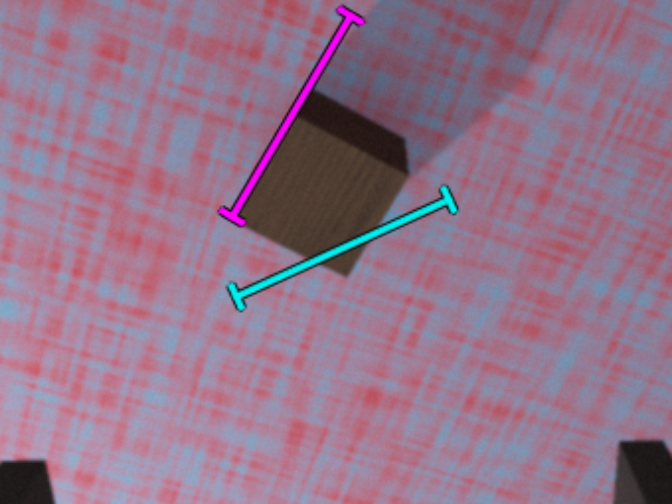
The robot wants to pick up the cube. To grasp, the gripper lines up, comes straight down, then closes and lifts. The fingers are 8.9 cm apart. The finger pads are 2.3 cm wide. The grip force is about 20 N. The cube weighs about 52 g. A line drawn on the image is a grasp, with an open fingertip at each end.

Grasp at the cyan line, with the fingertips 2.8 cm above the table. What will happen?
It slips out as the fingers close.
